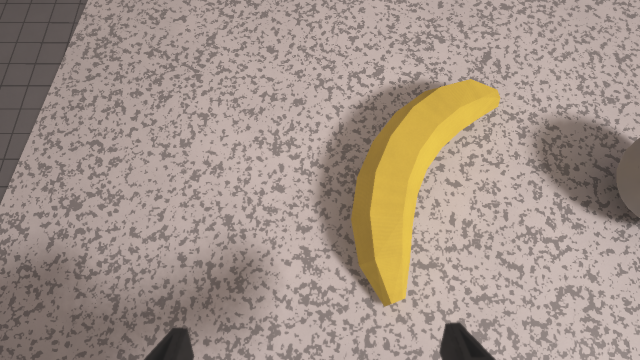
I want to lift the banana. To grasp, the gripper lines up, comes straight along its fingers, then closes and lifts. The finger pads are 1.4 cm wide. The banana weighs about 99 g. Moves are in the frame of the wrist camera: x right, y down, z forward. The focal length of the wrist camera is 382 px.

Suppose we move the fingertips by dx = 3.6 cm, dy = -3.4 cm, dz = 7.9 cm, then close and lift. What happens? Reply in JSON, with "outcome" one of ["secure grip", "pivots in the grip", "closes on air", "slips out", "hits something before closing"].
{"outcome": "secure grip"}

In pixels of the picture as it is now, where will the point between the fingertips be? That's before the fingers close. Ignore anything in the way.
(382, 217)

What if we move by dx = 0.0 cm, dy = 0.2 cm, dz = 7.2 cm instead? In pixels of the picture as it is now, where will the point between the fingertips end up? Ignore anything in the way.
(318, 286)

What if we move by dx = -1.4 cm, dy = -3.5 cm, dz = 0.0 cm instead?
(278, 238)

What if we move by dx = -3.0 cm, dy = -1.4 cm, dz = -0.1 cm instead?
(228, 299)
